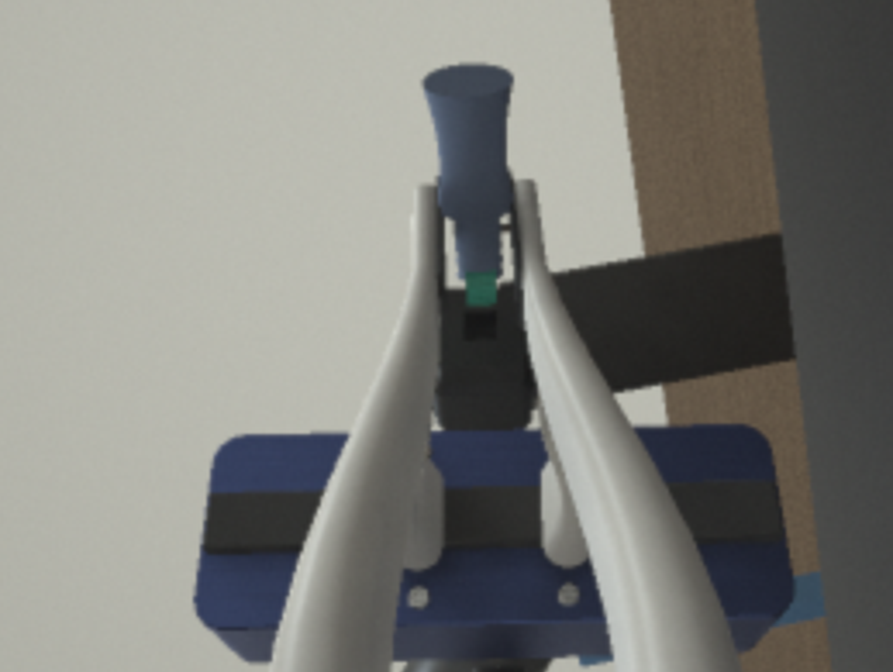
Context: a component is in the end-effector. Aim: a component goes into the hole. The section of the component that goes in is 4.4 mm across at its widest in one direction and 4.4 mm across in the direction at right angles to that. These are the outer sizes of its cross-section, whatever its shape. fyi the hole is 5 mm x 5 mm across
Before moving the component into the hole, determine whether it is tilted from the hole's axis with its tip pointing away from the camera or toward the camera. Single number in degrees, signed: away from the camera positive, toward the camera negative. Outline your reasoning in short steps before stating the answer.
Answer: If it were straight, the component would be seen about 29° from end-on
It's seen about 29° from end-on
Its rear end leans 29 - 29 = 0°
Final answer: 0
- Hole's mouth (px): (480, 325)
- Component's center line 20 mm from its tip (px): (476, 218)
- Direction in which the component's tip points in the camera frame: [0.02, 0.56, 0.83]
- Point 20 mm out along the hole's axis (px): (476, 260)
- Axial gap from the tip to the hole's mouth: 8.6 mm
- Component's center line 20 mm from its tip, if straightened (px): (477, 220)
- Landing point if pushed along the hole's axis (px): (483, 319)
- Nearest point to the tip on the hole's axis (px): (478, 299)
